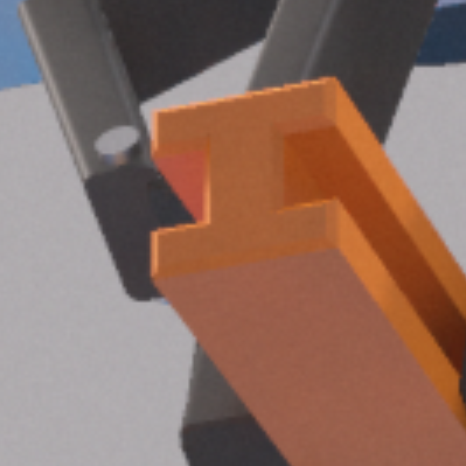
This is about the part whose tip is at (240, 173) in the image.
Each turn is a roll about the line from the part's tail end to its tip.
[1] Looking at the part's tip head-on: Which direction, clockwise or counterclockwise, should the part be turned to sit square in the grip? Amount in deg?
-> 0°

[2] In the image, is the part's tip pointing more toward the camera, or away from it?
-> Toward
